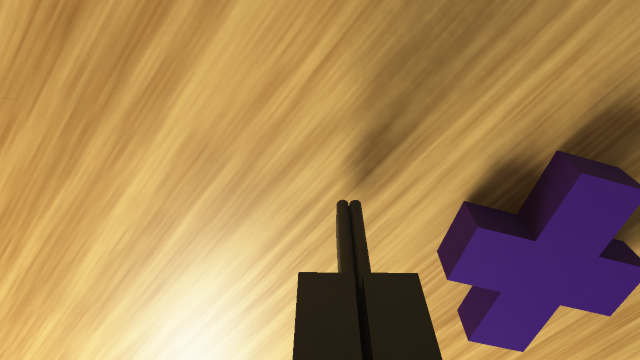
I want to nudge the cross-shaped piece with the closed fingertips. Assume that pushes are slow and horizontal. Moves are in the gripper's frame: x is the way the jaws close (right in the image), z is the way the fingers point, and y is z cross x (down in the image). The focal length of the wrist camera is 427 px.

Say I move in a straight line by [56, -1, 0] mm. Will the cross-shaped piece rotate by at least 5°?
Yes

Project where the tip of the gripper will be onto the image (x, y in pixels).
[512, 215]

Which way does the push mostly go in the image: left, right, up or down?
right

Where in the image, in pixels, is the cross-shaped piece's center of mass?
[538, 259]

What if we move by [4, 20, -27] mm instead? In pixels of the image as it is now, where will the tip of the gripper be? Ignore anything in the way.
[362, 321]

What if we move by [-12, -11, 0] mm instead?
[313, 188]
